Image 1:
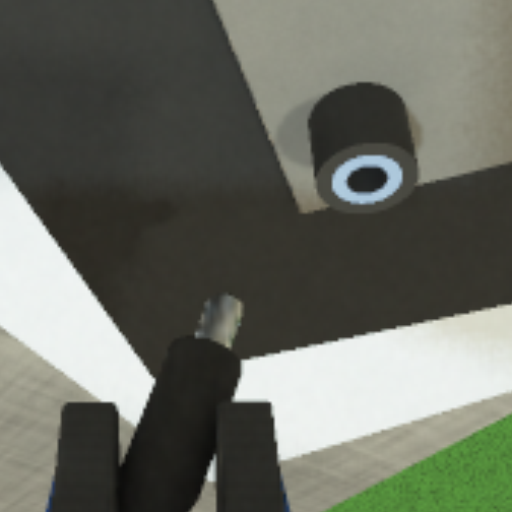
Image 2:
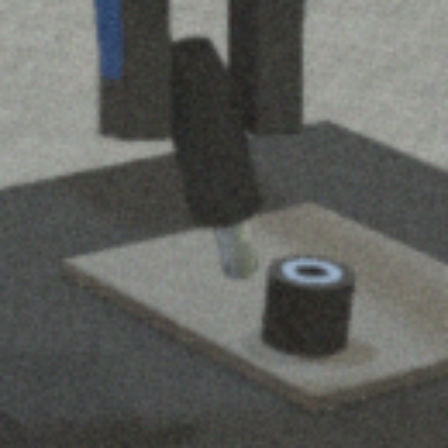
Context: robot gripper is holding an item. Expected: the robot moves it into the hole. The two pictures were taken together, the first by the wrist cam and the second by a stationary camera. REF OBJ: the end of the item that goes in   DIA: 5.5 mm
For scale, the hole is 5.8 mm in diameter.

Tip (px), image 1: x=227, y=301
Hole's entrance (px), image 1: x=367, y=179
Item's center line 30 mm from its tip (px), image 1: x=162, y=474
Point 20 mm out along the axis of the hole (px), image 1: x=386, y=293
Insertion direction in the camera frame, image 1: [-0.01, -0.80, 0.61]
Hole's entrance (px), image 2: x=311, y=271
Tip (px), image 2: x=242, y=273
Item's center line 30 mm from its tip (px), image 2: x=199, y=98
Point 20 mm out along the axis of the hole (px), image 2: x=325, y=154
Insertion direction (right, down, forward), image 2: [-0.03, 0.88, 0.48]
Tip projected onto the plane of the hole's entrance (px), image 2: x=237, y=321
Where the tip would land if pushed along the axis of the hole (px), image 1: x=225, y=259
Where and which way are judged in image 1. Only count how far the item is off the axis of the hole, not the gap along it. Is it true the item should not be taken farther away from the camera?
Yes
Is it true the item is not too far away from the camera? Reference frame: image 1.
No
